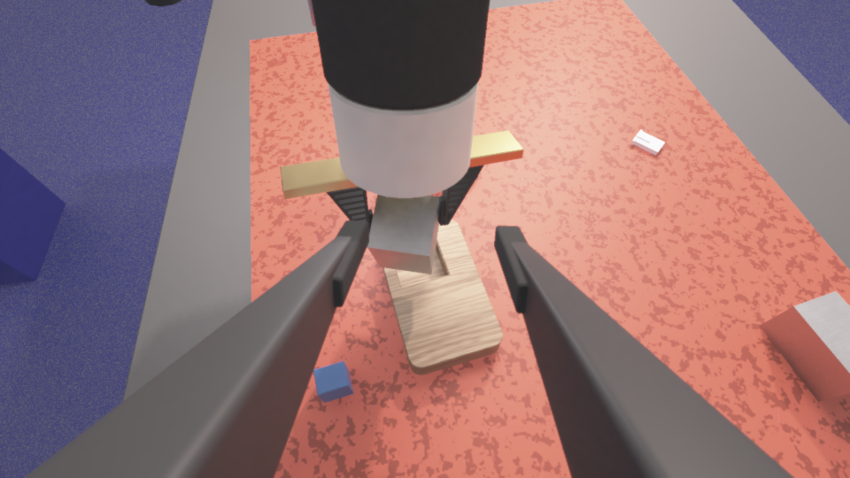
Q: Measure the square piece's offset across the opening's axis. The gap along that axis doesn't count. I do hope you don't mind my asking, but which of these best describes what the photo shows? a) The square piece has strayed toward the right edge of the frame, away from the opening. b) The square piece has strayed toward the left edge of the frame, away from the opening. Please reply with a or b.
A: b
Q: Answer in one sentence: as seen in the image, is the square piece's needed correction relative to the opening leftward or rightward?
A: Its needed correction is rightward.
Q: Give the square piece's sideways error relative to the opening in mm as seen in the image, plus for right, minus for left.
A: -5.1 mm
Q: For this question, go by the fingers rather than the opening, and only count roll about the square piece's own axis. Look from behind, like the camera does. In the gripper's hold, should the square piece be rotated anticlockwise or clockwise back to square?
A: It should be rotated anticlockwise by 23 degrees.
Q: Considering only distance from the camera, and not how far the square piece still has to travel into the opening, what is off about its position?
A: It is too close to the camera
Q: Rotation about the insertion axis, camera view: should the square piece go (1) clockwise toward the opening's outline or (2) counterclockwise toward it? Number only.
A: 2
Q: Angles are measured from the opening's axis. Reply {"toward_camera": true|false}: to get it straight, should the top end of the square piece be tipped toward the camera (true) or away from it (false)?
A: {"toward_camera": false}
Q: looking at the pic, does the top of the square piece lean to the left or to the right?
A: left
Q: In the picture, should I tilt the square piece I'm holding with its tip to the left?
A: Yes
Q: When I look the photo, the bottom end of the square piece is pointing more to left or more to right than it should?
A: right
